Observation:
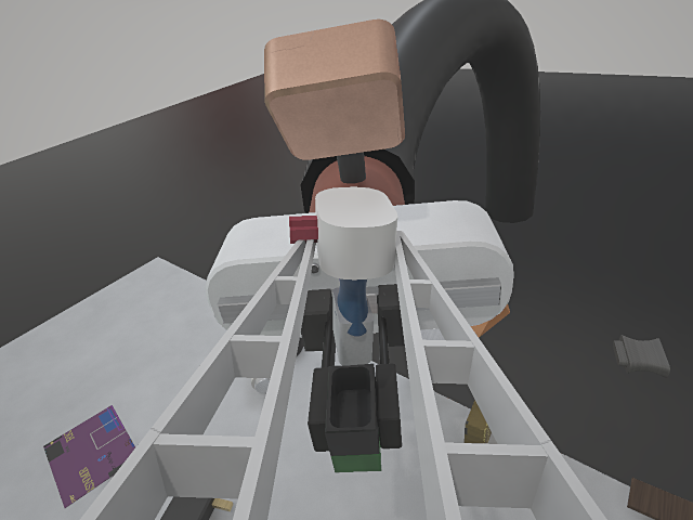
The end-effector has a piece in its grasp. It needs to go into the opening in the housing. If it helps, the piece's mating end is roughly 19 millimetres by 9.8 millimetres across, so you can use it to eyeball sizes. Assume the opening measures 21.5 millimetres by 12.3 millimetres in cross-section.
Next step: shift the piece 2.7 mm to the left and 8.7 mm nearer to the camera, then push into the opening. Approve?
No. Tilt the piece's back end 8° to the left and 10° nearer to the camera, pivoting on its tip. Roll it 9° clockwise, as seen from its back end. Then make that move, and guide it straight in.
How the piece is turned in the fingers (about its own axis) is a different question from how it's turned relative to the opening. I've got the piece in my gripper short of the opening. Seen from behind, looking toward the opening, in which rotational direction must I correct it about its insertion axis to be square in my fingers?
Clockwise
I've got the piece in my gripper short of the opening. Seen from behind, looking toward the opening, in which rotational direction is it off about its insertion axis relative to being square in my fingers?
Counter-clockwise
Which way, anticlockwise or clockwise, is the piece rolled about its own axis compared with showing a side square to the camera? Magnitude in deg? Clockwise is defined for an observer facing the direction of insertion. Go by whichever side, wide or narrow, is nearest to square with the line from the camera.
9° anticlockwise
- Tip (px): (351, 345)
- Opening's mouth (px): (350, 395)
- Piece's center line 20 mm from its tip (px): (352, 289)
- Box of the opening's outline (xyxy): [329, 366, 371, 428]
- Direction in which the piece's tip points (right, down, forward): [-0.01, 0.88, 0.47]
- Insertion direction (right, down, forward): [0.11, 0.78, 0.62]
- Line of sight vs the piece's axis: 51°
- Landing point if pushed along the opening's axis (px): (355, 371)
